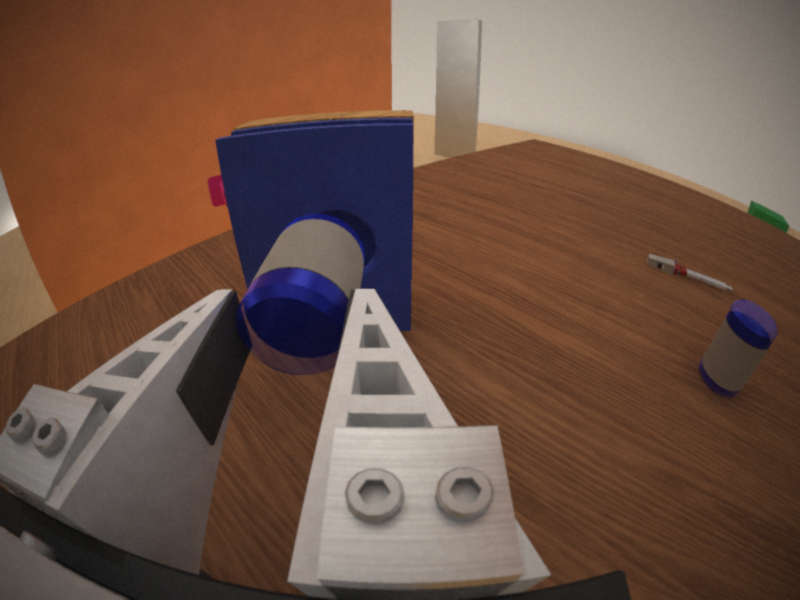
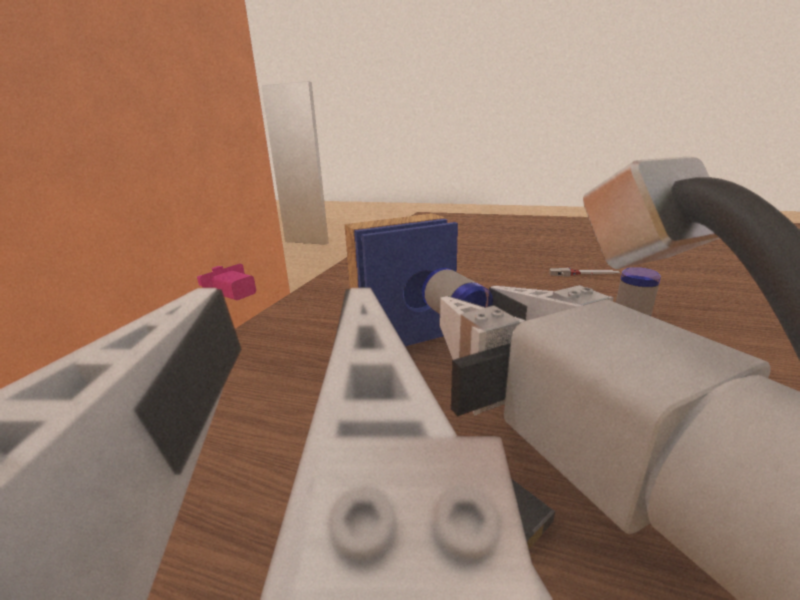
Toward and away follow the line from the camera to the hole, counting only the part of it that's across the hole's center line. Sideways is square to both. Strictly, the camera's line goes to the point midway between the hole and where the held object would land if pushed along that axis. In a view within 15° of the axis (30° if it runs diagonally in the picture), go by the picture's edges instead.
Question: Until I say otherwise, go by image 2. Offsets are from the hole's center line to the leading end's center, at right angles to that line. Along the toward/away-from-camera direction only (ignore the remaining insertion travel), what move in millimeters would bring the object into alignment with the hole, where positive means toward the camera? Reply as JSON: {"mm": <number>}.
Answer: {"mm": -7.5}
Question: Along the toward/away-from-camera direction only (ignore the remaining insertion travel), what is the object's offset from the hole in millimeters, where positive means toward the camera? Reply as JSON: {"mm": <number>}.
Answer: {"mm": 7.5}
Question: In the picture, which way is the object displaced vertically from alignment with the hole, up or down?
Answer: Up
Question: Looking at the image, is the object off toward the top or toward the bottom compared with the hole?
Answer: It's off toward the top of the image.
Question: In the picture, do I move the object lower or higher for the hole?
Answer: Move it lower in the picture.
